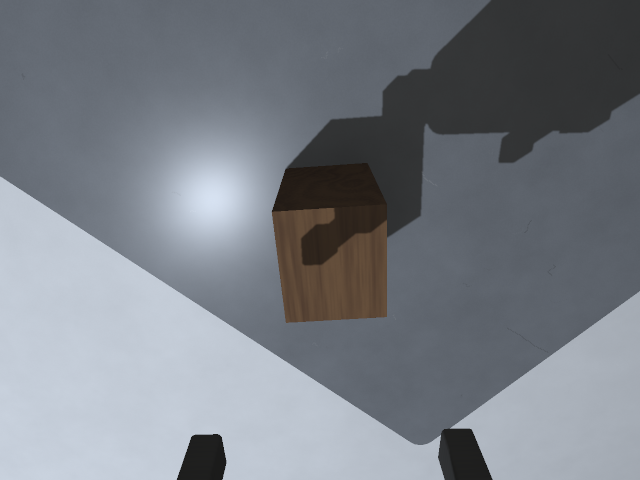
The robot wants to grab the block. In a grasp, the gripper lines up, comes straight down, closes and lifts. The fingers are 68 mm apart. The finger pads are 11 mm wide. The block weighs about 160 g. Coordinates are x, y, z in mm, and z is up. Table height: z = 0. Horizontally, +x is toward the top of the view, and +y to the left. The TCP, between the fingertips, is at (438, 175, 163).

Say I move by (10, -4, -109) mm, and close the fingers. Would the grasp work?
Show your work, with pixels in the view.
Open fingertips: (272, 261) and (393, 257)
Their height above the table: 54 mm
Way in: clear.
The fingers overlap it by 26 mm from their tips.
Width at the pads: 52 mm
Once gripped, the pads press on it head-on.
Weight: about 160 g
Center of mass: (330, 234), 9 mm horizontally from the middle of where it's gripped
The pads can hold that.
Answer: Yes
